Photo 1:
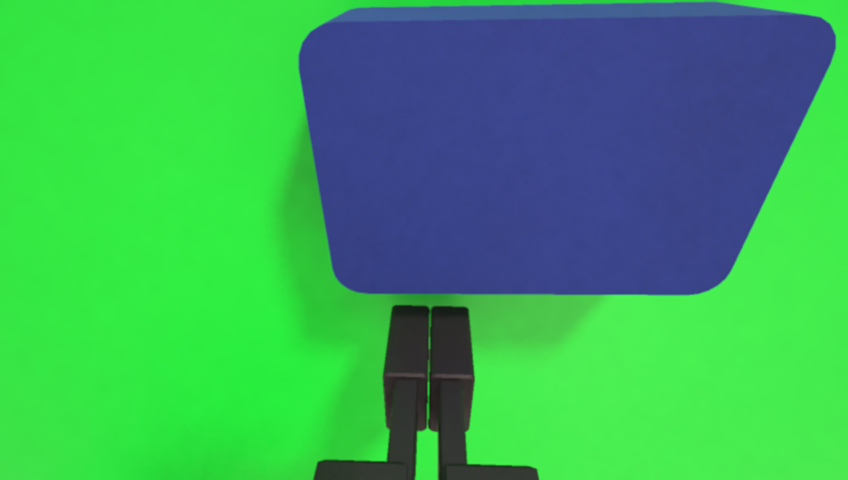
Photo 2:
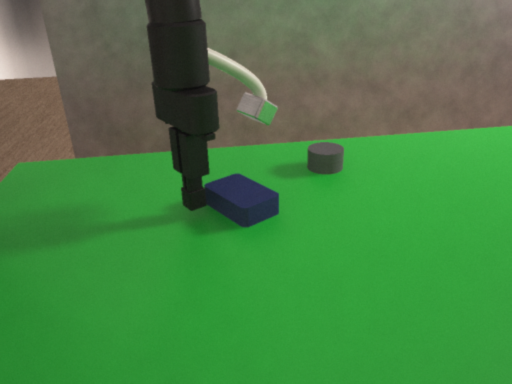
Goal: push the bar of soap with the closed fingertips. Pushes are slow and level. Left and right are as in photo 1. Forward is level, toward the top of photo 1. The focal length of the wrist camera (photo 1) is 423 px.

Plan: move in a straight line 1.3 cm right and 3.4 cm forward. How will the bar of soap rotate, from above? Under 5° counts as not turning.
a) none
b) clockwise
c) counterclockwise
a
